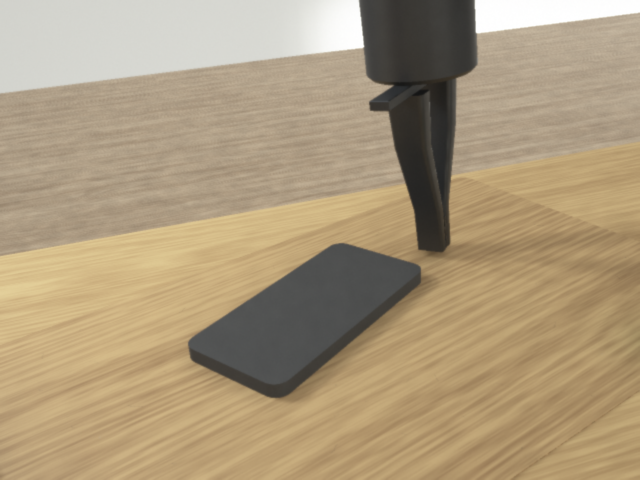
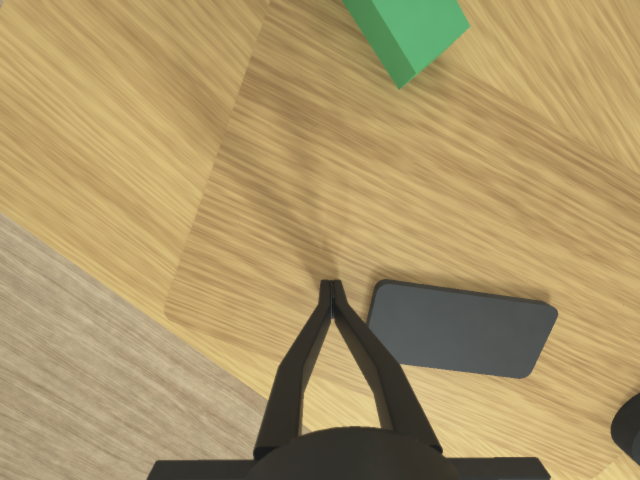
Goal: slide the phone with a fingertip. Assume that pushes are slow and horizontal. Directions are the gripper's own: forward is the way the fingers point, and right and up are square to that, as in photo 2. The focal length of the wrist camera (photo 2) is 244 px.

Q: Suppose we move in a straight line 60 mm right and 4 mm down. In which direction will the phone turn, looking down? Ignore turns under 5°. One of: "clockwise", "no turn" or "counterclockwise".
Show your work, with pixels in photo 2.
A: The push goes from (330, 290) to (406, 294).
In photo 2, it goes mostly right.
The center of mass is at (455, 330).
The push's line passes above the center of mass.
Pushing right, above the center of mass, turns it clockwise.
Answer: clockwise

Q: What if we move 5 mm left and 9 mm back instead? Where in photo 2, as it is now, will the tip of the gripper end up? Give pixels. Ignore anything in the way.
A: (324, 296)

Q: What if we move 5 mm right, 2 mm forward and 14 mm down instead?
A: (336, 304)
